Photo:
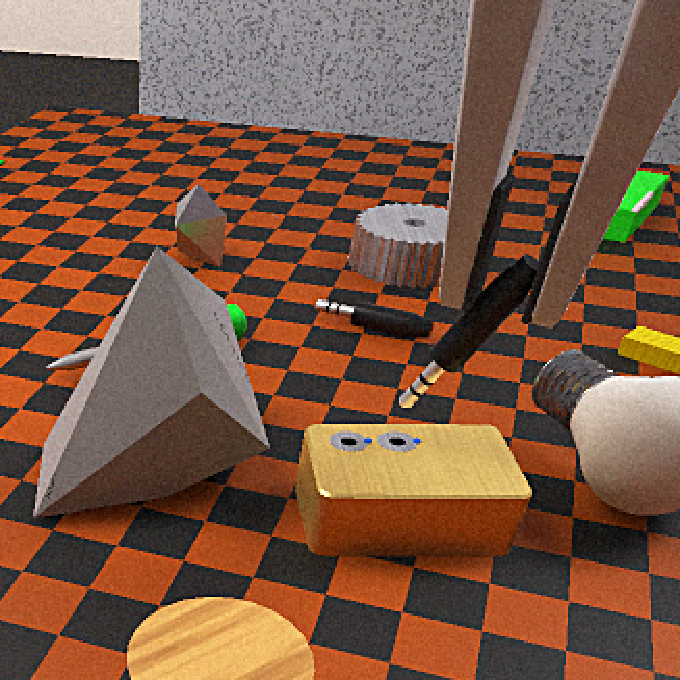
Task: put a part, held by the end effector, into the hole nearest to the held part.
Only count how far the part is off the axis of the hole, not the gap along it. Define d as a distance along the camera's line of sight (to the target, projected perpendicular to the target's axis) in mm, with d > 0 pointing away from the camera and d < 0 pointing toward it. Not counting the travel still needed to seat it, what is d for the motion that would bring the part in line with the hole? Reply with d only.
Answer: -2.8
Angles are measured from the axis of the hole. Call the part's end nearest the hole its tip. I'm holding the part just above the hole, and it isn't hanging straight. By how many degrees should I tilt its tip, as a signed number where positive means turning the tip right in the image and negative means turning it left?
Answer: 27°
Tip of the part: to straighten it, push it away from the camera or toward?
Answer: Toward
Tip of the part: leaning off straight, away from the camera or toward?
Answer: Away
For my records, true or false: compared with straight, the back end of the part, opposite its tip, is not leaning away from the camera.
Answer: True
